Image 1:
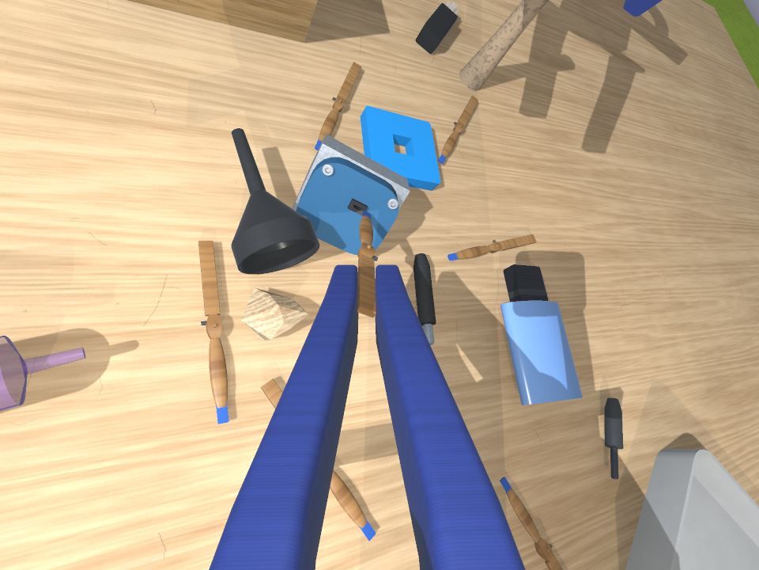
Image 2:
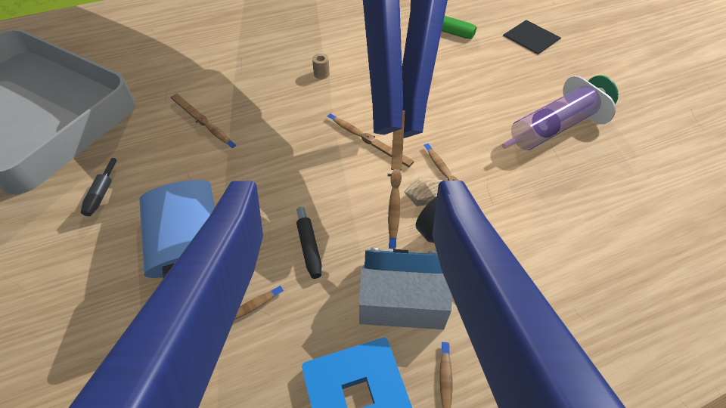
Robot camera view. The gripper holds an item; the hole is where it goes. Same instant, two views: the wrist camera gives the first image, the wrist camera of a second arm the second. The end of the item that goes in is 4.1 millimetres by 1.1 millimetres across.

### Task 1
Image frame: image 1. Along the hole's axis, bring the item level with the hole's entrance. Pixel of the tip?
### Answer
(366, 212)

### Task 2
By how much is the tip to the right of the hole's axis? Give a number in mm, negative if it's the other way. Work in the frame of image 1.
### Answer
4.3

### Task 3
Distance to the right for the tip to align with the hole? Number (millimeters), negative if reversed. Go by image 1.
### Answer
-4.3

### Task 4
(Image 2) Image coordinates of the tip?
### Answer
(392, 248)

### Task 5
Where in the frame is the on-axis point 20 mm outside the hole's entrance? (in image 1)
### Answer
(356, 225)

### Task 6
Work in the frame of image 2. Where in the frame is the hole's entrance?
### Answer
(400, 249)

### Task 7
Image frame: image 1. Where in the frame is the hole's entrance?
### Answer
(357, 208)

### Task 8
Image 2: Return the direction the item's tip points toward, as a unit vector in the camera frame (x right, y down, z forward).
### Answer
[-0.06, 1.00, -0.07]

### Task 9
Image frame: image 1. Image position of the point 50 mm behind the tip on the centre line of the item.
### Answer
(366, 265)

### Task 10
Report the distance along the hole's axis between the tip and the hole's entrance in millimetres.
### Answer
0.1 mm

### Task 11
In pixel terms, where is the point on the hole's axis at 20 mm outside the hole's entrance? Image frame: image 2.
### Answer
(402, 213)

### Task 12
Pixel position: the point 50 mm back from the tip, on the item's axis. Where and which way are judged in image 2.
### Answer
(396, 160)

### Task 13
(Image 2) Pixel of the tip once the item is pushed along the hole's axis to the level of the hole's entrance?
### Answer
(392, 249)

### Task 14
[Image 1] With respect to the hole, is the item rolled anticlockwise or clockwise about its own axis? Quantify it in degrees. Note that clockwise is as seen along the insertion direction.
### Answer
Hard to tell from this view: probably between 14° clockwise and 15° anticlockwise. A closer look or another angle would help.

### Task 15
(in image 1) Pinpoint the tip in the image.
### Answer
(366, 212)

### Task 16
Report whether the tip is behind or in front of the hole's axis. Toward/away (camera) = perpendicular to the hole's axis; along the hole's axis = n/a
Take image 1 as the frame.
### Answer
Behind

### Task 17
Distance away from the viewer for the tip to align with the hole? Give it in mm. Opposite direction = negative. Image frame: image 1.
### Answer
-2.2

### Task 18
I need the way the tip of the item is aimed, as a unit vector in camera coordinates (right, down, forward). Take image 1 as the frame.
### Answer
[-0.03, -0.55, 0.83]
